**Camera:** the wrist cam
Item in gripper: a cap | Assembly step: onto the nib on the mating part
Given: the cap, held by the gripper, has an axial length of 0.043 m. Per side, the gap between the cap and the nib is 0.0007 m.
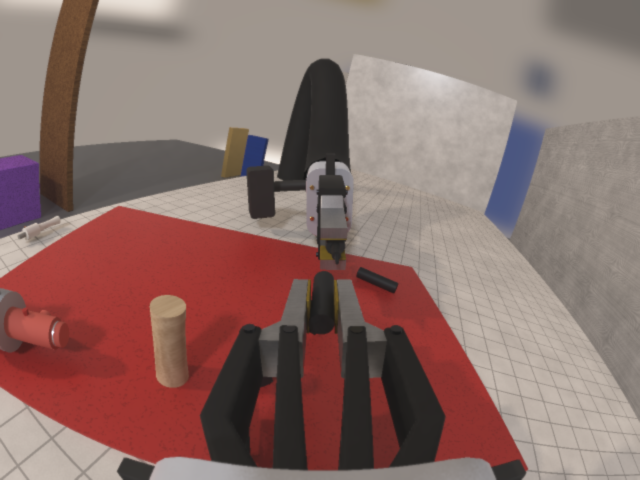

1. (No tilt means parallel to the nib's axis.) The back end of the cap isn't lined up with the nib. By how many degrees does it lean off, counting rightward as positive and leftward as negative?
-2°
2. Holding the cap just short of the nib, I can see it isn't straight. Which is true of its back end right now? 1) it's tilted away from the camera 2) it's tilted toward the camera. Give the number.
2
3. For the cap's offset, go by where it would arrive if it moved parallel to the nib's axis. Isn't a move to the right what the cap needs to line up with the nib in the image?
Yes
